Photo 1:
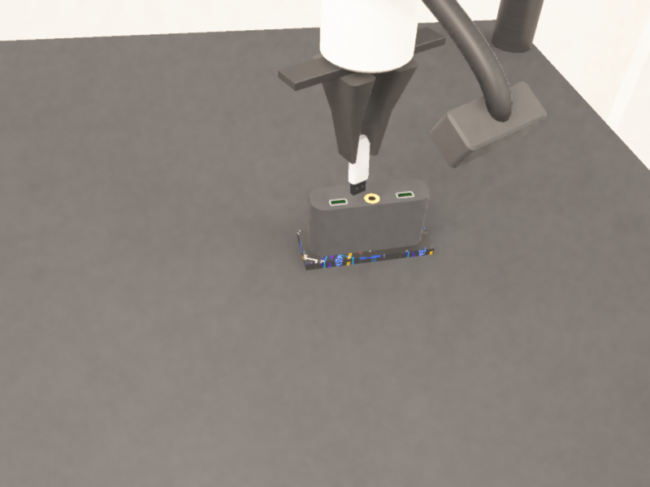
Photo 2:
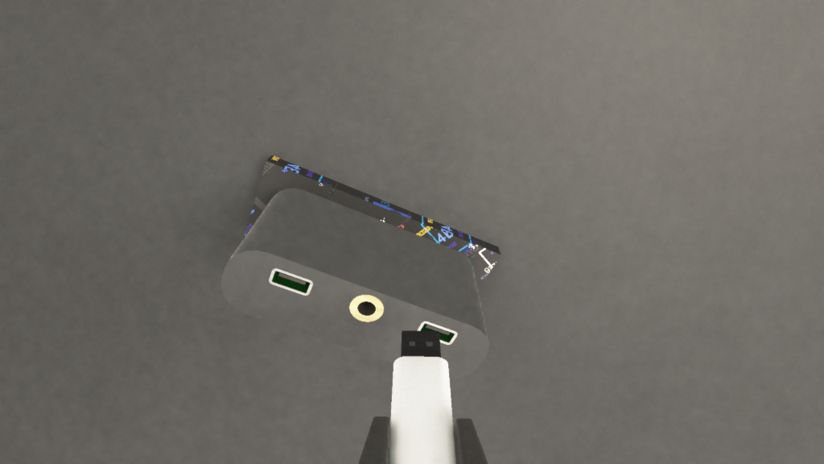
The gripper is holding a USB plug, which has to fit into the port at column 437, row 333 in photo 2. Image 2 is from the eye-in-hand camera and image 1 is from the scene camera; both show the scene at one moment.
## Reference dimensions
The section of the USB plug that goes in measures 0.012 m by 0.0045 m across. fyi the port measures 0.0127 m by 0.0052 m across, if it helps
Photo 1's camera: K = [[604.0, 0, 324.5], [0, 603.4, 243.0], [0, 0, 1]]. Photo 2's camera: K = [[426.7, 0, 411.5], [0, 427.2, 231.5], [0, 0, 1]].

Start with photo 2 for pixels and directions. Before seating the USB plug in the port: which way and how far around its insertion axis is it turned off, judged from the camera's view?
counterclockwise 23°
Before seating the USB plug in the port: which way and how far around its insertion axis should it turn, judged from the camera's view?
clockwise 23°
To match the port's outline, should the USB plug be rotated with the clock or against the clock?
with
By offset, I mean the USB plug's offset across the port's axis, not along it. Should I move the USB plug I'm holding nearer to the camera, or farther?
I should move it farther.
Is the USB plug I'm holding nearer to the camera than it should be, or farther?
It's nearer than it should be.
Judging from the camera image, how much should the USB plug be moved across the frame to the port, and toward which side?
5.8 mm toward the right
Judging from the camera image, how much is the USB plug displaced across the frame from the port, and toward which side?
5.8 mm toward the left
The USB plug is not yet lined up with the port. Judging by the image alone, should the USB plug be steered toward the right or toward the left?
Toward the right
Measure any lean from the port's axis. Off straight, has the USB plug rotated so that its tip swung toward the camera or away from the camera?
Toward the camera
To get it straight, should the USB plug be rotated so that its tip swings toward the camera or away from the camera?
Away from the camera
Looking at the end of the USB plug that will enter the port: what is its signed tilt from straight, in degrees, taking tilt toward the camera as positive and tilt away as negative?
3°
